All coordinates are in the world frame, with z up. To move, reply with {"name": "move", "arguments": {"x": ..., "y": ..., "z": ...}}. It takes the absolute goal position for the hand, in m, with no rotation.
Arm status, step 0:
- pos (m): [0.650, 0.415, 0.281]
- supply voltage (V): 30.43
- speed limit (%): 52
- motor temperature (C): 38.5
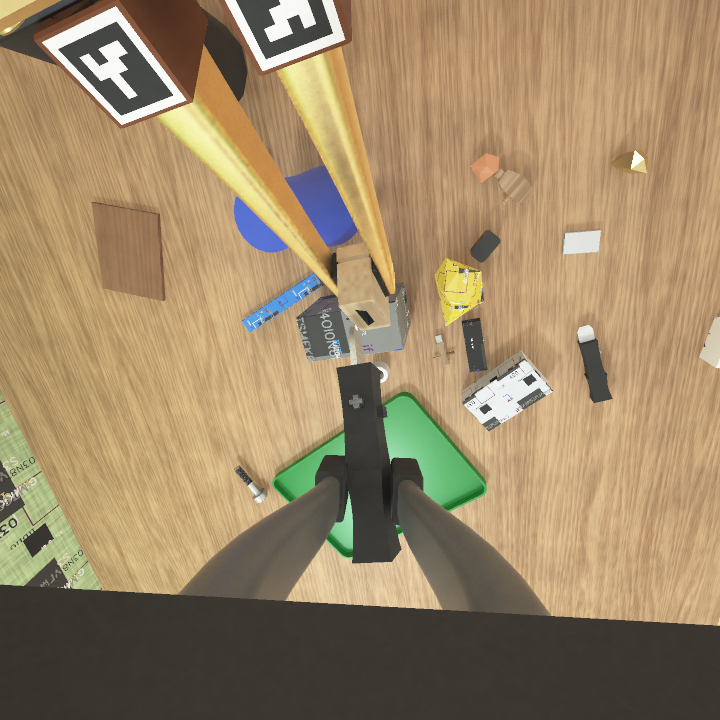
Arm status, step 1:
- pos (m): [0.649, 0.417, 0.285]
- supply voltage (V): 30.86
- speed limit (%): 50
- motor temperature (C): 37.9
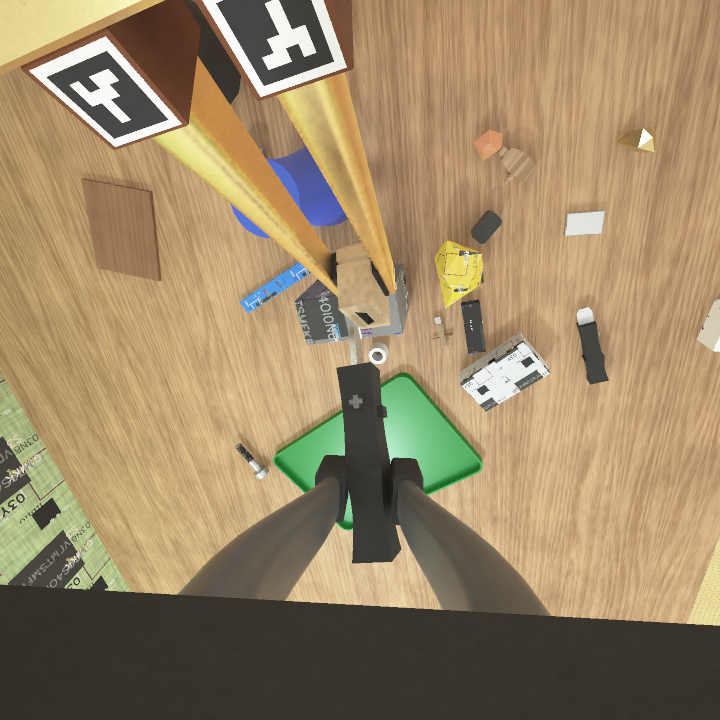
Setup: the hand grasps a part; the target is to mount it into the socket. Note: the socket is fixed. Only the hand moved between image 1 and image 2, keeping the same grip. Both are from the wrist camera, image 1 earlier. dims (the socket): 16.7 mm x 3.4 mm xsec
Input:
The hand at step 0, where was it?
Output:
[0.650, 0.415, 0.281]

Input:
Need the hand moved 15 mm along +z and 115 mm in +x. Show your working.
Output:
Now at [0.649, 0.417, 0.285]
Move by [0.115, 0.000, 0.015]
x: 0.649 + 0.115 = 0.764
y: 0.417 + 0.000 = 0.417
z: 0.285 + 0.015 = 0.300
=> {"name": "move", "arguments": {"x": 0.764, "y": 0.417, "z": 0.300}}

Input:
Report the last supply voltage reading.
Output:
30.86 V
